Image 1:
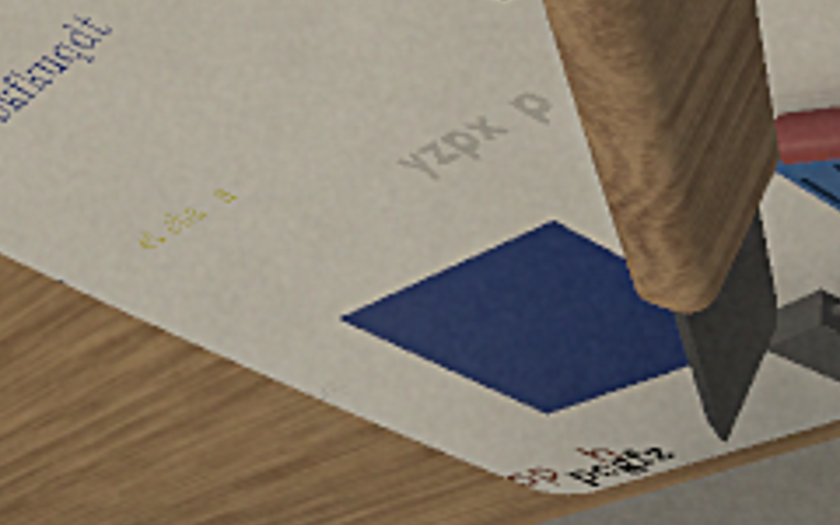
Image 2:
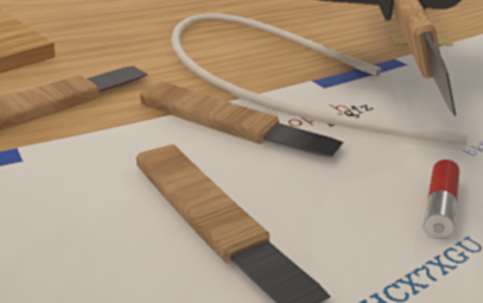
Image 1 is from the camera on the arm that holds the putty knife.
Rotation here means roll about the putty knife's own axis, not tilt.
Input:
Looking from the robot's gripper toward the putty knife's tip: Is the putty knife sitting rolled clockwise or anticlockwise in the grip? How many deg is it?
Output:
18° clockwise

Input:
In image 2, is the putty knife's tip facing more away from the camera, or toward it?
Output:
toward
